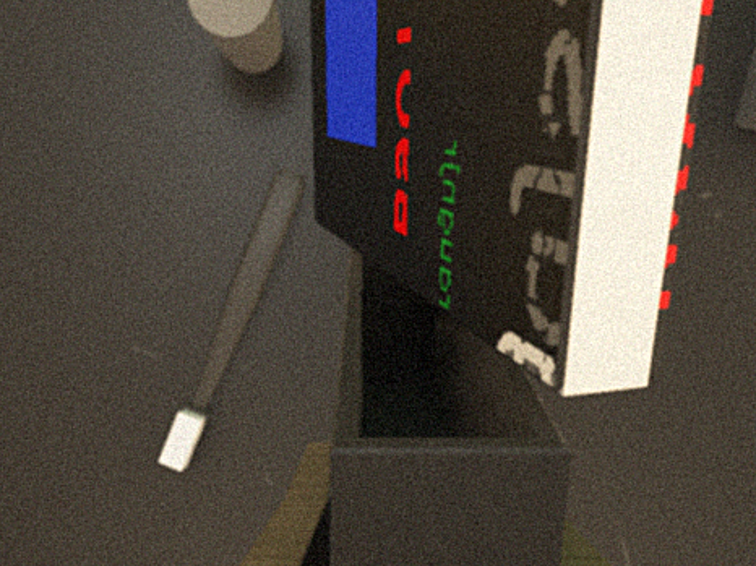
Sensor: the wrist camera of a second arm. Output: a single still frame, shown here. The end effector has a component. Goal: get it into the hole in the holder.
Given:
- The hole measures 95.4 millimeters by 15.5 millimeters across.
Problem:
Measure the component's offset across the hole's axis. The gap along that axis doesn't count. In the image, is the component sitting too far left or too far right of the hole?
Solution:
Right
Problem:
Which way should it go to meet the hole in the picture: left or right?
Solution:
Left
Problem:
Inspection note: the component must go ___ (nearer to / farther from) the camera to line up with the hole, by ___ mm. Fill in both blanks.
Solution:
Farther from, 3.4 mm
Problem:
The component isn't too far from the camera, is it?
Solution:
No, it isn't.
